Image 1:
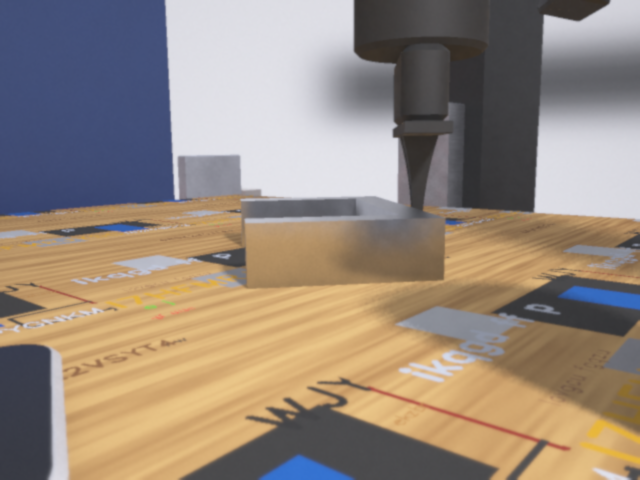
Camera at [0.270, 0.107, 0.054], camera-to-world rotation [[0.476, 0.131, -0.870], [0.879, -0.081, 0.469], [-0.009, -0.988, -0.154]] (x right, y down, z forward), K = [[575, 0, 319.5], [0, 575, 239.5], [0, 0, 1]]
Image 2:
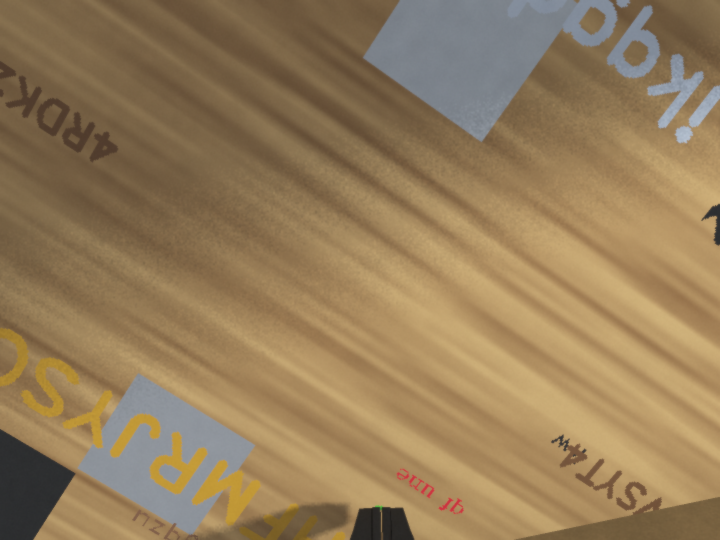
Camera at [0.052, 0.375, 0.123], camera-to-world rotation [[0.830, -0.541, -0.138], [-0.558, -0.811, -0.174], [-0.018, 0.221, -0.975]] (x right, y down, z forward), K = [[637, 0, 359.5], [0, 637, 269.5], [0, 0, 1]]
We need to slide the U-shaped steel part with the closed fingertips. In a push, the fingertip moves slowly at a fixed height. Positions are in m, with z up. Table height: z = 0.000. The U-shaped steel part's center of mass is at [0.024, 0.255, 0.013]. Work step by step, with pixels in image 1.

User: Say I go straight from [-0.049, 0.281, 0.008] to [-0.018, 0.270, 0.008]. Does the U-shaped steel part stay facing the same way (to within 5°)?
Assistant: Center of mass: [347, 232]
Path: [322, 223] to [332, 230]
The line of the push goes through the center of mass.
That leaves almost no lever to turn it.
Answer: Yes
